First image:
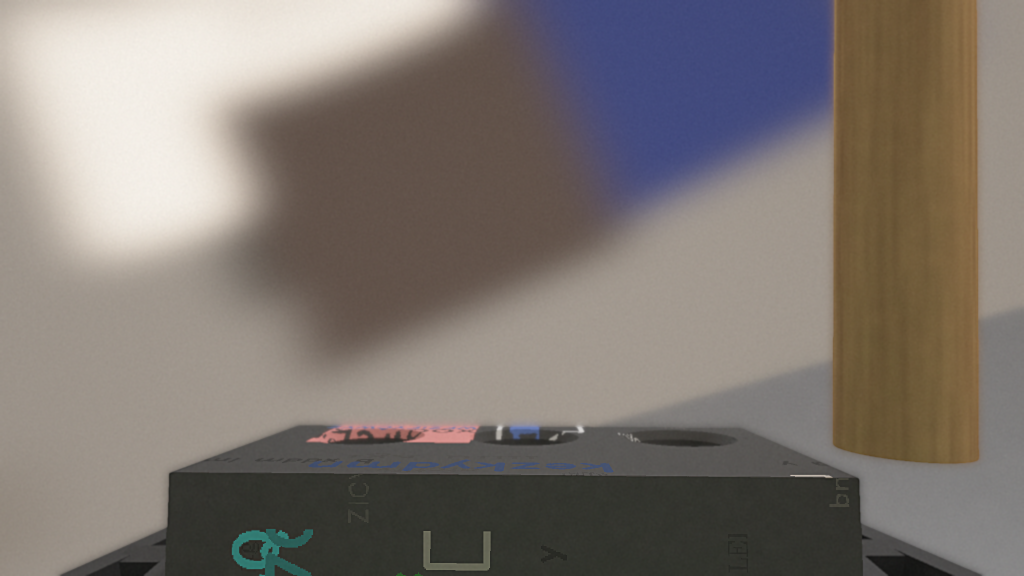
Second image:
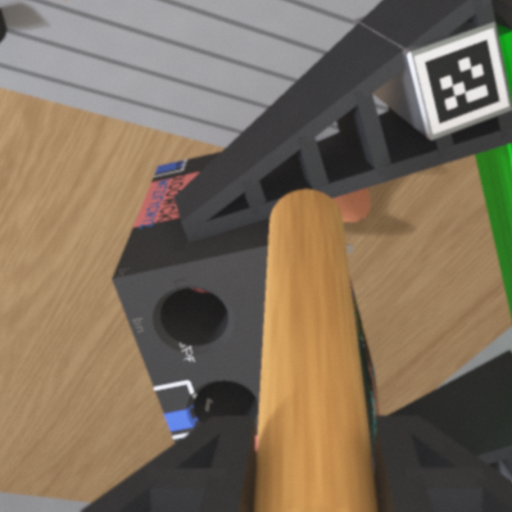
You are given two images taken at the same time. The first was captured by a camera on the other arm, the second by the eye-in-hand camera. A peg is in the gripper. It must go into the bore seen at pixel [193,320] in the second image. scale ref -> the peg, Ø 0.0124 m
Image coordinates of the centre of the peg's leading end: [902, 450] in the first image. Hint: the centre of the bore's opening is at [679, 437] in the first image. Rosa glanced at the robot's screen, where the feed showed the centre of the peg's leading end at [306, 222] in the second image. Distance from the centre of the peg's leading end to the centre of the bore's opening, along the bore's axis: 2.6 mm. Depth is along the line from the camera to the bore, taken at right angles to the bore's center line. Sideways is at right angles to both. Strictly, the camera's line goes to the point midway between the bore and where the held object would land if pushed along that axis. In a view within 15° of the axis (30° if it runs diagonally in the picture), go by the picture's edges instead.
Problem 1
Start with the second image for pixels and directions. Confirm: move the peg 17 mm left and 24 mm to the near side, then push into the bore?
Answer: Not yet. That move goes the wrong way. Move the peg 17 mm left and 24 mm to the far side. Then push it straight in.
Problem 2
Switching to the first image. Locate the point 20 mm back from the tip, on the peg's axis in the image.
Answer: [902, 246]
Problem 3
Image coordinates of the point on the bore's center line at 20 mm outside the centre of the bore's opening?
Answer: [677, 290]
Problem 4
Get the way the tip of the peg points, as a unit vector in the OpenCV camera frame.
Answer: [-0.02, 1.00, -0.04]
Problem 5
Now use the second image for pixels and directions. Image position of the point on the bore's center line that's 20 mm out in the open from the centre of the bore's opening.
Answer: [177, 391]
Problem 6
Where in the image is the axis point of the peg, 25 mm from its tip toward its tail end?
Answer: [308, 300]
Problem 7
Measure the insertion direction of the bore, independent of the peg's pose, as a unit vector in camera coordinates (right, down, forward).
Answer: [0.01, -0.39, 0.92]
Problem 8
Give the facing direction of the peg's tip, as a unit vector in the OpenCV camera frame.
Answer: [-0.01, -0.36, 0.93]
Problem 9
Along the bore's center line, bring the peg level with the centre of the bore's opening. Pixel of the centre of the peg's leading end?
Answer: [306, 215]
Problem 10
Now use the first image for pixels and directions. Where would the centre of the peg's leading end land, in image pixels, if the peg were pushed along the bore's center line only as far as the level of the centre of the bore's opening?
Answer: [903, 477]
